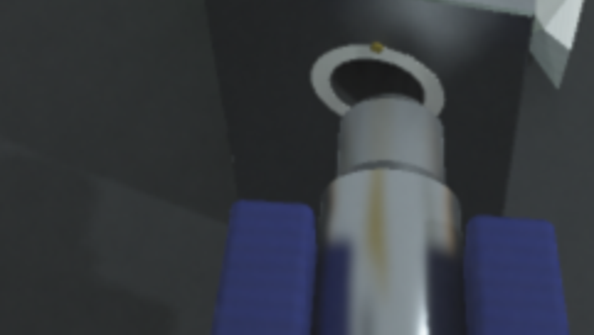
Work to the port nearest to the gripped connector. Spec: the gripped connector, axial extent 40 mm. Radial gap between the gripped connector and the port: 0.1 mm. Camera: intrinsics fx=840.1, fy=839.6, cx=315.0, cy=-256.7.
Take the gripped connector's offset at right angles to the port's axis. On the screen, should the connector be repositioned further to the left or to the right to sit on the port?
It should be repositioned further to the left.

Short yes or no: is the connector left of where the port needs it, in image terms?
No

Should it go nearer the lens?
No

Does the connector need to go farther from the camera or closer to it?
Farther from the camera, by 3 mm.

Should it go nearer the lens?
No

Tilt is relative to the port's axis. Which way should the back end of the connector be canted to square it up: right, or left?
It should be canted left.

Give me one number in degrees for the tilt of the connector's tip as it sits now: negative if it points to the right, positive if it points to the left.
+7.3°

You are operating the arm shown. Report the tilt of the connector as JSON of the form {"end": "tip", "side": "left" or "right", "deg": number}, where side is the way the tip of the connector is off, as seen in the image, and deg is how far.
{"end": "tip", "side": "left", "deg": 7.3}
